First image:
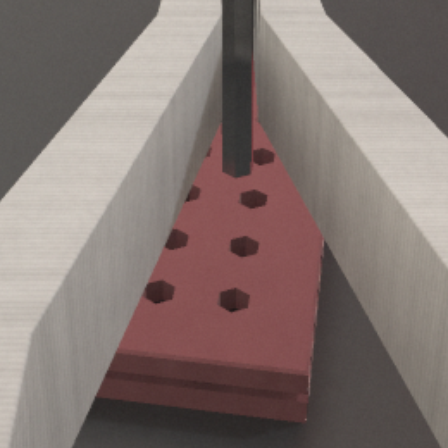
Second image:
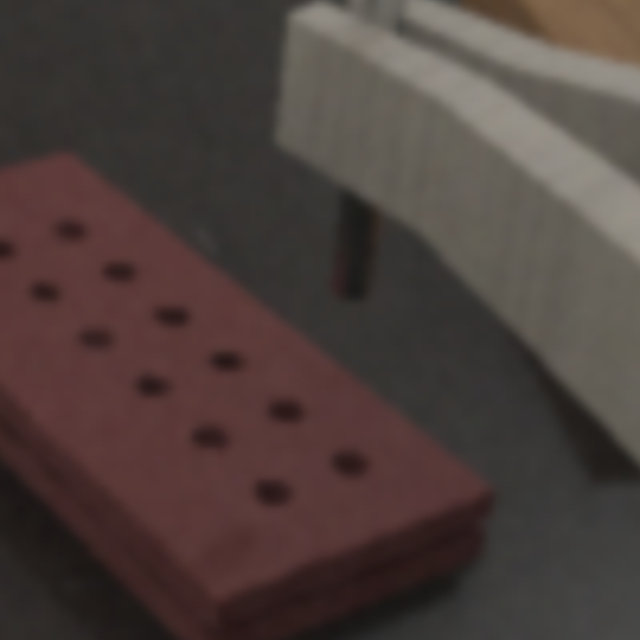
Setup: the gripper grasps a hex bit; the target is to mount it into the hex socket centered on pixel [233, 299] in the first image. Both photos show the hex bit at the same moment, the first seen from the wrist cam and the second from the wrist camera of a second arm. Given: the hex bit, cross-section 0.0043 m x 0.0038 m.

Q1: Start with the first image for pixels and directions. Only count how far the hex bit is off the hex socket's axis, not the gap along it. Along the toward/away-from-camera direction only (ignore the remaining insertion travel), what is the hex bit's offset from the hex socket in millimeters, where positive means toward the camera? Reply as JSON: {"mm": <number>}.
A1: {"mm": -3.8}
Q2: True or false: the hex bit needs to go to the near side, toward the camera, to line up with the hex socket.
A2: True
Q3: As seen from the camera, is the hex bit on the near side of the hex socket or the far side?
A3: far
